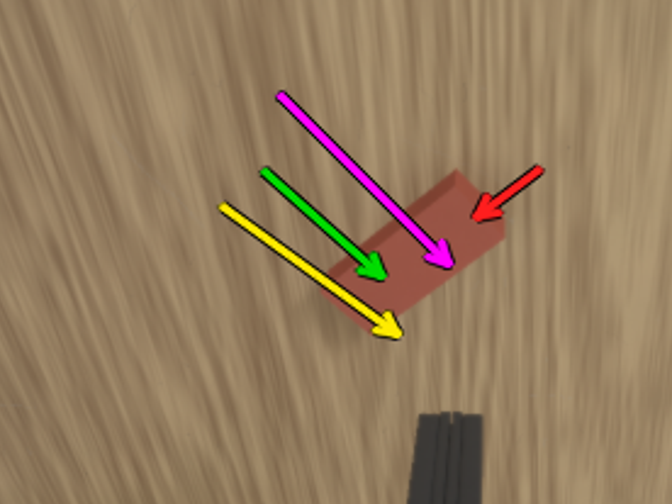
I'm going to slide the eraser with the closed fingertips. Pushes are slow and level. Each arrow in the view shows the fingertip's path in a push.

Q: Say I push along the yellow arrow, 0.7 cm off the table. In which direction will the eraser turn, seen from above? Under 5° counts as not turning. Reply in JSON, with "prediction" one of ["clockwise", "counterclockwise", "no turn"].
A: {"prediction": "counterclockwise"}
